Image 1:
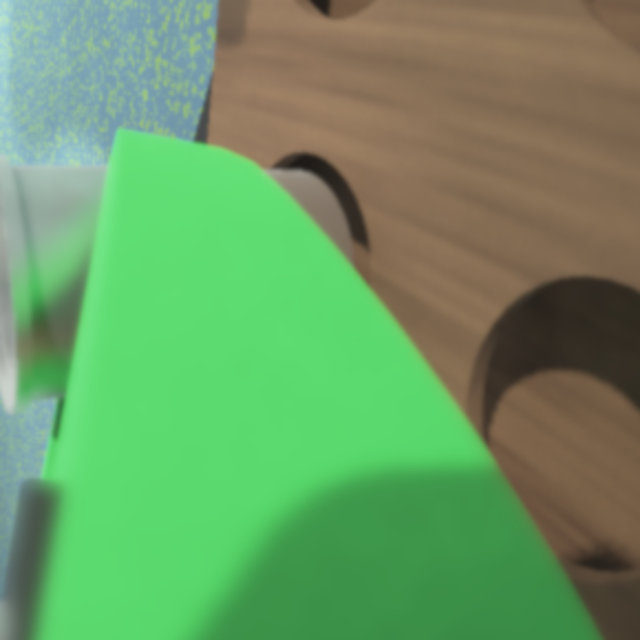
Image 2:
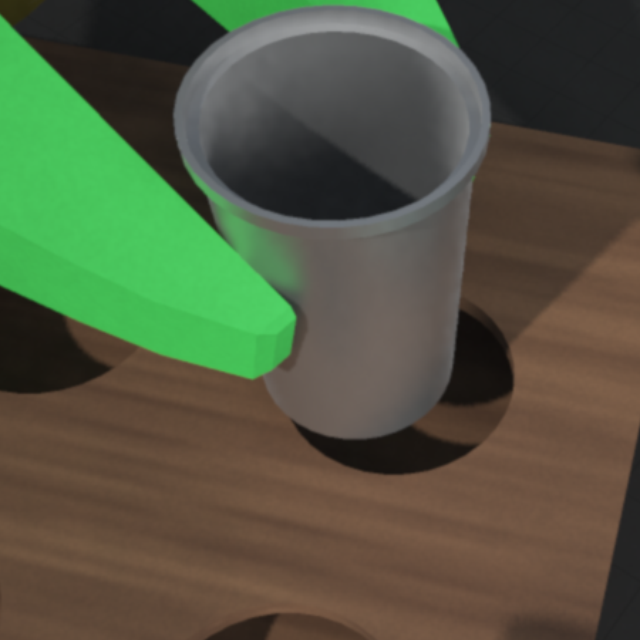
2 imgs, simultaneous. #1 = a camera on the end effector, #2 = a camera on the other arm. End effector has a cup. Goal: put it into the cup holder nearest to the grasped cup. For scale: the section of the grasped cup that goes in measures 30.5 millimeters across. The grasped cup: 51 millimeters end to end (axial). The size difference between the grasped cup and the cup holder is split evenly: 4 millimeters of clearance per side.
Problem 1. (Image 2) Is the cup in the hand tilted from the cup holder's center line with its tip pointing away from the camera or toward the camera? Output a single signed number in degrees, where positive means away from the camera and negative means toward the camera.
1
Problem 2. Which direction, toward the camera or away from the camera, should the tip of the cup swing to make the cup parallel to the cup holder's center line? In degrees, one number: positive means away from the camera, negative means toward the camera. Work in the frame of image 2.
-1
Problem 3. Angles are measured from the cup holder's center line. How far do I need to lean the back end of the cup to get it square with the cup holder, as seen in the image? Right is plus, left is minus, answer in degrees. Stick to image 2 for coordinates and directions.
-2°
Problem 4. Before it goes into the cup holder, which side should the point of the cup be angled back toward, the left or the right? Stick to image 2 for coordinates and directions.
It should be angled back toward the right.
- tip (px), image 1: (299, 260)
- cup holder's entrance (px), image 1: (301, 257)
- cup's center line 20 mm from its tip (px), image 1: (192, 269)
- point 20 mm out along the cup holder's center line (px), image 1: (205, 266)
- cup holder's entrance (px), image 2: (398, 373)
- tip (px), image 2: (357, 358)
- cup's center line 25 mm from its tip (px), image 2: (347, 253)
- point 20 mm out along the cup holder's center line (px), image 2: (389, 296)
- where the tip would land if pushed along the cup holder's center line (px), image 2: (360, 375)
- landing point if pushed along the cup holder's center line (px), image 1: (322, 258)
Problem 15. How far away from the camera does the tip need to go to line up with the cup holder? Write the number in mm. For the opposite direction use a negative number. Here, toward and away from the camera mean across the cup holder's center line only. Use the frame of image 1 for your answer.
6.2
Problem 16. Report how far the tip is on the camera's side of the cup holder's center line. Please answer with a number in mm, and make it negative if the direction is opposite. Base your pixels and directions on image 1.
6.2
